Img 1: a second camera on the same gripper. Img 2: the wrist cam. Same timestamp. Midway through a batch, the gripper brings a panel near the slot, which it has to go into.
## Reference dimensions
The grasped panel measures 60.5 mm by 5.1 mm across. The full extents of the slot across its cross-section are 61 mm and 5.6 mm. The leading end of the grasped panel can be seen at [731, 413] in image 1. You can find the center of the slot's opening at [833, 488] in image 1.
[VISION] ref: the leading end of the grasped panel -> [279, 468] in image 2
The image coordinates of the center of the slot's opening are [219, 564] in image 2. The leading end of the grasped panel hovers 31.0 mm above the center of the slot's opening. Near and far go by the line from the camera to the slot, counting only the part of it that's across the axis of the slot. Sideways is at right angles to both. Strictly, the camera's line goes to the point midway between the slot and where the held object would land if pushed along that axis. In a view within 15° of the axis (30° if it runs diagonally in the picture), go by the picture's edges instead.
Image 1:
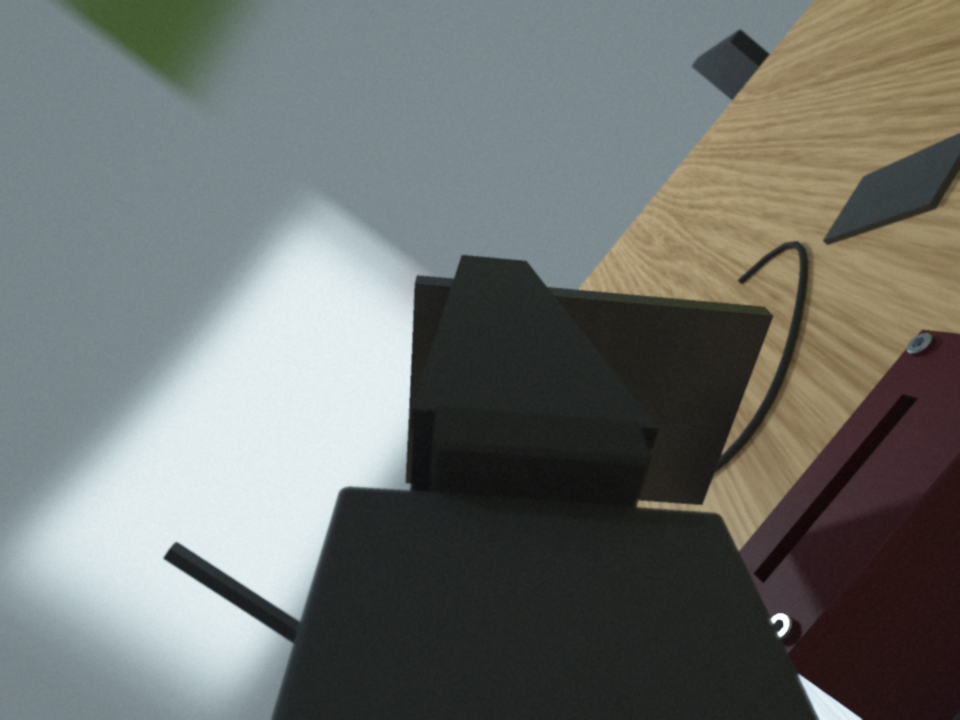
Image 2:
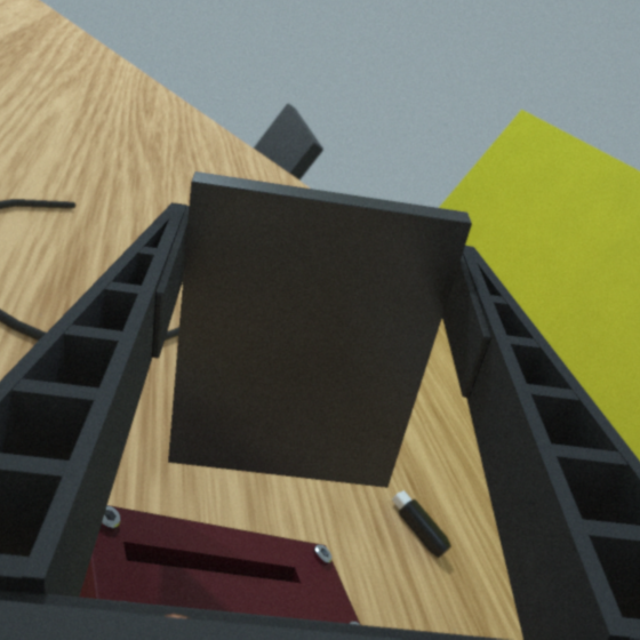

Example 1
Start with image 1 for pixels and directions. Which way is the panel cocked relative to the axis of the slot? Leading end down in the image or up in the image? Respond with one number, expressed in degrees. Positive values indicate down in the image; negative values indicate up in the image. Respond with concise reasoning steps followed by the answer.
Leading end at [731, 413]
50 mm back along its center line: [545, 398]
If it were straight, that would be at [584, 301]
The difference has a component of 100.1 px down in the image
At about 3.86 px/mm, that's 100.1 / 3.86 = 25.9 mm
Its back end leans asin(25.9 / 50) = 31° that way, so its leading end points up in the image
Answer: -31
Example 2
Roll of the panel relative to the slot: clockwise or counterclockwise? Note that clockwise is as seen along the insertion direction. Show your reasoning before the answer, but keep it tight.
Across its leading end, its midline runs from [700, 499] to [769, 311]
Matched to the slot, that would run from [715, 522] to [748, 299]
So it's rolled about 22° clockwise
Answer: Clockwise
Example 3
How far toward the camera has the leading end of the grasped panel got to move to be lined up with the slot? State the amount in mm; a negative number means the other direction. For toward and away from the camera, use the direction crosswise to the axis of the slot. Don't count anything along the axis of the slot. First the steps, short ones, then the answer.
Image 1: leading end at [731, 413], slot at [833, 488]
Image 2: leading end at [279, 468], slot at [219, 564]
Let g be the gap along the axis, d the offset away from image 1's camera, and s the offset downward in image 1
s ≈ 0.5 mm
In image 1 it looks 28.9 mm out along the axis: 0.81 g + 0.59 d = 28.9
In image 2 it looks -4.9 mm across the axis (right is positive): -0.7 d - 0.71 s = -4.9
Solving: g = 30.9 mm, d = 6.5 mm
Answer: +6.5
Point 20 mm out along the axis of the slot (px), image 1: [775, 444]
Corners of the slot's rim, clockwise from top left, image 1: [902, 393], [918, 398], [763, 583], [753, 573]
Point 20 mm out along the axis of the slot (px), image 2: [262, 515]
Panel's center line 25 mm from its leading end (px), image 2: [292, 402]
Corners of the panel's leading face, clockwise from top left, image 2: [171, 448], [386, 473], [387, 488], [167, 463]
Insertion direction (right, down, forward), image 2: [-0.61, 0.76, 0.20]
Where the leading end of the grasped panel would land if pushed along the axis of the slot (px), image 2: [214, 543]
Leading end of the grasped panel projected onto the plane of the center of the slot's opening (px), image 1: [818, 480]
